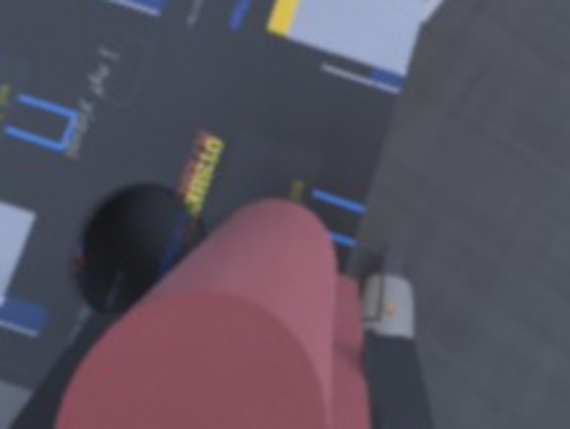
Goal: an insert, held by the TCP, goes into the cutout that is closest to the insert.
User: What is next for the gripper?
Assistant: Tilt the insert's rear end 3.6° toward the bottom of the picture, pivoting on its tip. Shift the insert 23.6 mm to the left. Then guide it straight in.

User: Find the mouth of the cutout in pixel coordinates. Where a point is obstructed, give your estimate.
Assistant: (138, 257)

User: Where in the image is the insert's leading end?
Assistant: (270, 269)

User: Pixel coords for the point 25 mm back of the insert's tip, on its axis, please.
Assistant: (257, 298)

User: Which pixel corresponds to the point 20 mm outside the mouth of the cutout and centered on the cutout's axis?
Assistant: (109, 286)

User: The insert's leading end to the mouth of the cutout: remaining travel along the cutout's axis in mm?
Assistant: 8.8 mm

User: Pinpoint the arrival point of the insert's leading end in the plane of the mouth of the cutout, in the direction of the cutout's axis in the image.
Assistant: (274, 258)
